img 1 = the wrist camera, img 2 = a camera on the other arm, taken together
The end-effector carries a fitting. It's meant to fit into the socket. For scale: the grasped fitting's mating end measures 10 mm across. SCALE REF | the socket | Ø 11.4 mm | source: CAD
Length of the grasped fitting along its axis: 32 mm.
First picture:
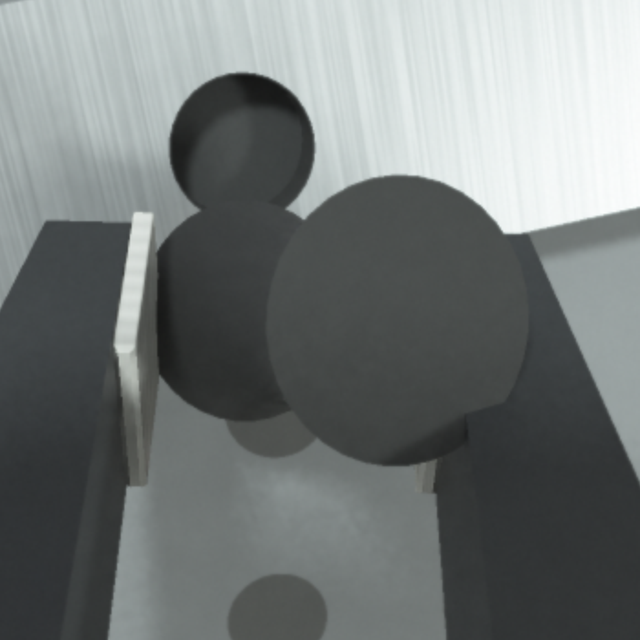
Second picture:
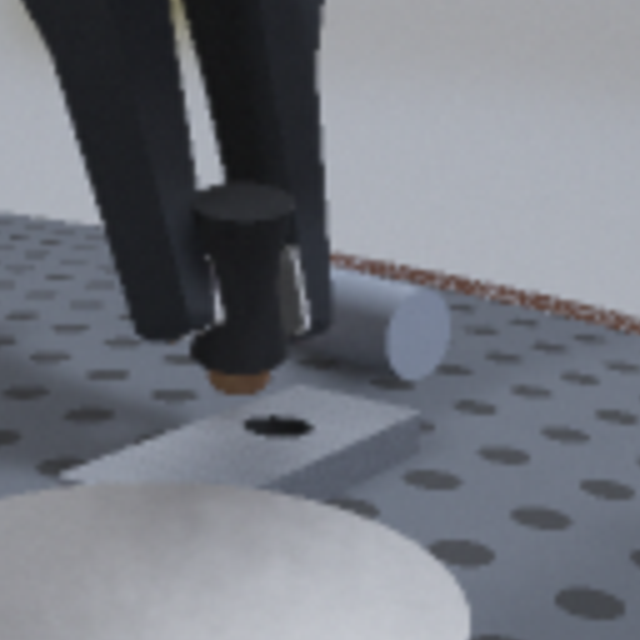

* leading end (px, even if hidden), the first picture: [223, 310]
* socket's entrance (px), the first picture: [242, 149]
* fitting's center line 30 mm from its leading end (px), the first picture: [388, 321]
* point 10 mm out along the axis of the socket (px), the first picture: [262, 165]
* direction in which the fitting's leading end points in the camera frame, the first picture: [-0.37, -0.14, 0.92]
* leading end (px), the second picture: [238, 380]
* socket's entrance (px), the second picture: [278, 426]
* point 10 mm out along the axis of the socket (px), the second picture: [280, 365]
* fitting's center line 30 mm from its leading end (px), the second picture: [242, 212]
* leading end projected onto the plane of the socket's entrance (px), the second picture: [237, 407]
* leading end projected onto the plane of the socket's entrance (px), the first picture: [216, 297]

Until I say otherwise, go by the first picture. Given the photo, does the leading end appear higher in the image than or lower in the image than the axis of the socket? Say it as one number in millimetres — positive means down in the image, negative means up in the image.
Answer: 11.5

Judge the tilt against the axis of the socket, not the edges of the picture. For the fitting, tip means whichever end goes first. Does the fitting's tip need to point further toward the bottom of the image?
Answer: No

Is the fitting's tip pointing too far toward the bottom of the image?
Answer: Yes

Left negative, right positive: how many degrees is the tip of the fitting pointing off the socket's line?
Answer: -11°

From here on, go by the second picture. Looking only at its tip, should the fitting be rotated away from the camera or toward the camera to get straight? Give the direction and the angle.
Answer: Toward the camera, 16°

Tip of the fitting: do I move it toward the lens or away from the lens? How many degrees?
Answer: Toward the lens, 16°
